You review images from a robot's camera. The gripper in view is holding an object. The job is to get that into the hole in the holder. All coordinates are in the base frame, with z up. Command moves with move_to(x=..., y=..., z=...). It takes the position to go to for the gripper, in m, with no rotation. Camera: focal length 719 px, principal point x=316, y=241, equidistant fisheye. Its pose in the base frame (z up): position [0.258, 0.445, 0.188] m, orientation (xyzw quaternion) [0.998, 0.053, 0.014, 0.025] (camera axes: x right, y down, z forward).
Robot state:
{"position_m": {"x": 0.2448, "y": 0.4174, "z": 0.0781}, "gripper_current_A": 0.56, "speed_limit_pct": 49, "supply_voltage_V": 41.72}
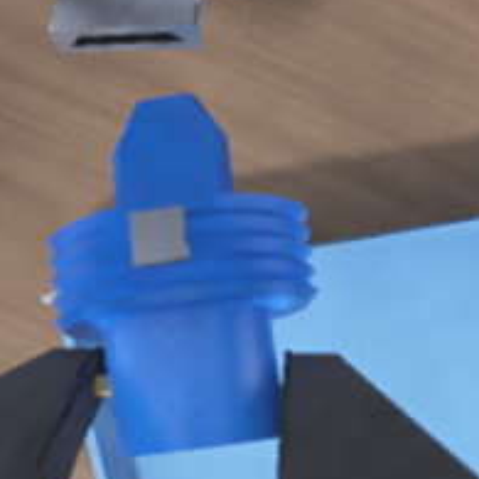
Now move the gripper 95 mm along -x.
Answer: move_to(x=0.1498, y=0.4174, z=0.0781)
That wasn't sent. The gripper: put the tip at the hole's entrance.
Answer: move_to(x=0.2367, y=0.4273, z=0.0779)
